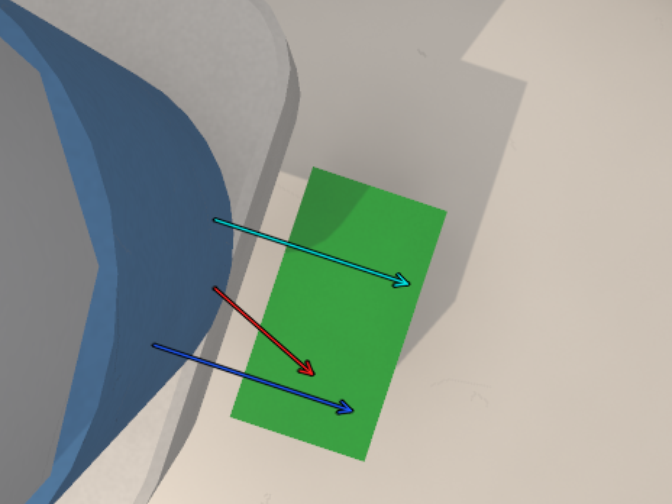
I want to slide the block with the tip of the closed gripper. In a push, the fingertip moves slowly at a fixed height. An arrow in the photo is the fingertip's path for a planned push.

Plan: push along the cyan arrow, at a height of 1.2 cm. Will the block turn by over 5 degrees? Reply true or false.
true
